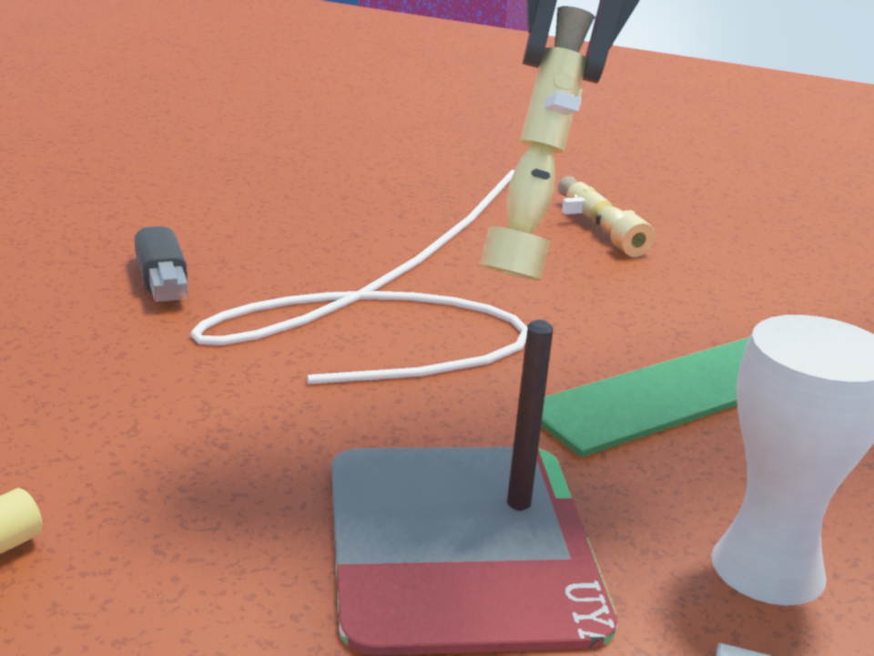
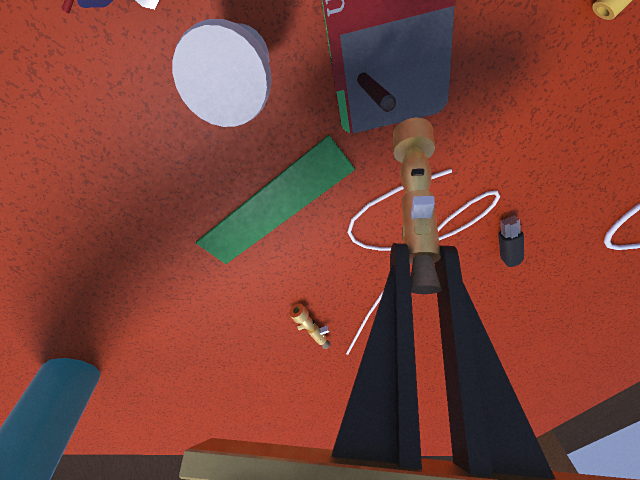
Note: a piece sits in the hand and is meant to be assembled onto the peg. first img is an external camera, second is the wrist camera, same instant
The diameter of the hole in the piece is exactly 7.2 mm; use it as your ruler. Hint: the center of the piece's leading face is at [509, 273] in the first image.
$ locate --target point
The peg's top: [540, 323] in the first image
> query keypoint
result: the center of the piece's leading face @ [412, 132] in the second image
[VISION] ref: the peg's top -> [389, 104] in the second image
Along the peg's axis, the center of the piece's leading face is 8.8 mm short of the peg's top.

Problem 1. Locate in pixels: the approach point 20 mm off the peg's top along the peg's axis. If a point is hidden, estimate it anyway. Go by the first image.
[549, 249]

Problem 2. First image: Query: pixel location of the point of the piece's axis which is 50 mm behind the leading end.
[558, 81]

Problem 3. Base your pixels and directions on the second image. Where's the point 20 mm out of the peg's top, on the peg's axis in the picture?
[403, 118]

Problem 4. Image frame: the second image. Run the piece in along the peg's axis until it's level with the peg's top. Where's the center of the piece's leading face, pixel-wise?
[405, 125]

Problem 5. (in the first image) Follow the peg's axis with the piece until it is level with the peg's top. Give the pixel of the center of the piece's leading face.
[506, 304]

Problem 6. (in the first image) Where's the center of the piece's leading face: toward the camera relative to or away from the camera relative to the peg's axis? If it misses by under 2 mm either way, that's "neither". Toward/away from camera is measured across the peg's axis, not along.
Away

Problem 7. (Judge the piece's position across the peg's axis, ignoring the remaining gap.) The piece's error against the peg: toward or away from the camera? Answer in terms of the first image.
Away

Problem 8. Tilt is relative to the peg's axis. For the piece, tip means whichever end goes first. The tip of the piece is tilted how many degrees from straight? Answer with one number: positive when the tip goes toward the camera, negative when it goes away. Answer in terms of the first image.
+27°

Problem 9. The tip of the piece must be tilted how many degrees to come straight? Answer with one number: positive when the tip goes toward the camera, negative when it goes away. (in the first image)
-27°

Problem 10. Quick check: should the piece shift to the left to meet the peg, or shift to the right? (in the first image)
It should shift to the right.

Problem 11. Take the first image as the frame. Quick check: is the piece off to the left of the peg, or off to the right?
It's off to the left.

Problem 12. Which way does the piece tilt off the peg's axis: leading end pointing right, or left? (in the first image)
Left

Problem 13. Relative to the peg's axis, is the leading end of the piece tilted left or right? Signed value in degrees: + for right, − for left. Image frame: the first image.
-8

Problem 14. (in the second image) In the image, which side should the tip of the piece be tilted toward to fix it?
Left
